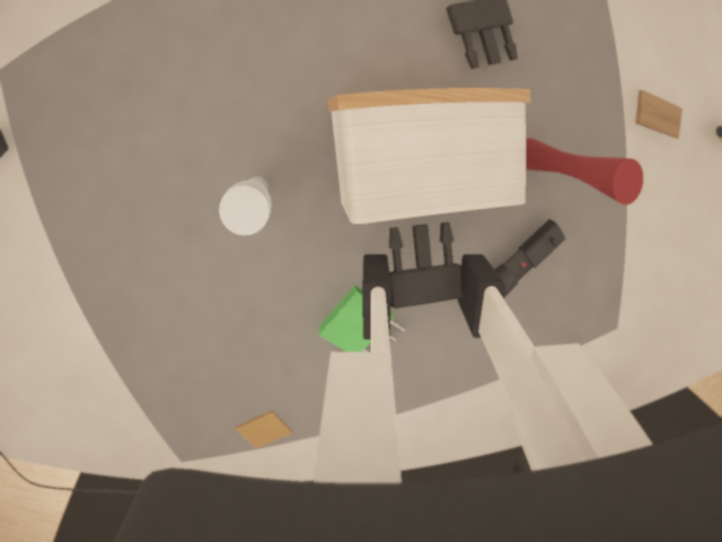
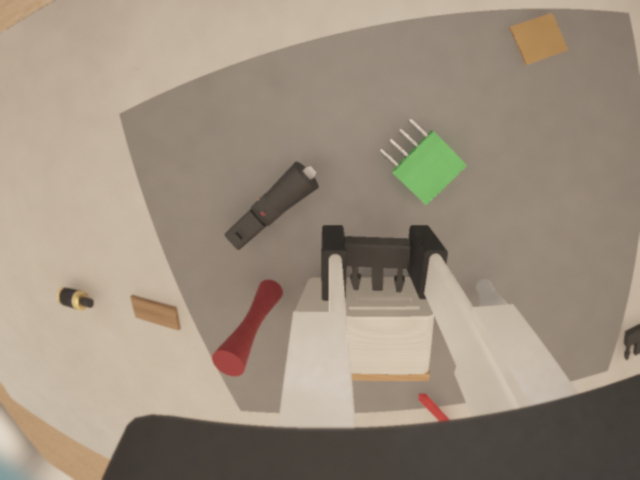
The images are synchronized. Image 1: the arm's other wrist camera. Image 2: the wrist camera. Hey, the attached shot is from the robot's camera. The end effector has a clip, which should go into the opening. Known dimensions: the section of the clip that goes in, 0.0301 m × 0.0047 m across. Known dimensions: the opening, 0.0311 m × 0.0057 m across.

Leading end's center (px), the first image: (419, 224)
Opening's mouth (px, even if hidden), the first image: (411, 211)
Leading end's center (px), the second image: (377, 288)
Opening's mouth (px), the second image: (384, 300)
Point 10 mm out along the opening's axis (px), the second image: (384, 285)
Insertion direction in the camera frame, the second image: [0.09, 0.93, 0.37]
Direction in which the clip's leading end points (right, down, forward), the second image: [0.11, 0.77, 0.63]
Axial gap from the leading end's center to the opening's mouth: 7 mm
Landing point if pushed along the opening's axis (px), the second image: (377, 298)
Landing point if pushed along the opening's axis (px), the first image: (419, 209)

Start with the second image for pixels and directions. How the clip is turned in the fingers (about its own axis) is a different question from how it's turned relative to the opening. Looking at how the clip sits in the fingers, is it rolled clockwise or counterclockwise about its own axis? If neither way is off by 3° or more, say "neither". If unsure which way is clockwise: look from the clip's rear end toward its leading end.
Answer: Clockwise

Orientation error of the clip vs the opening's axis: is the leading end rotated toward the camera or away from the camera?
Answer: Away

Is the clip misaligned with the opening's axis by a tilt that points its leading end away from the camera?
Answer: Yes

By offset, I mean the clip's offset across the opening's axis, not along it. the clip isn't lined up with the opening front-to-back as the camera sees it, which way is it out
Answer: back, away from the camera

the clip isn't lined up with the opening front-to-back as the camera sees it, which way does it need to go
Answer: forward, toward the camera

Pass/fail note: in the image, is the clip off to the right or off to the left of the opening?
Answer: Off to the left

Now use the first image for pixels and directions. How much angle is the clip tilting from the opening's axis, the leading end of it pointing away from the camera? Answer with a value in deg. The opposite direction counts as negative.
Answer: 17

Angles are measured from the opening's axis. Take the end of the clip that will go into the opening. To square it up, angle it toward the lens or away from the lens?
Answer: Toward the lens
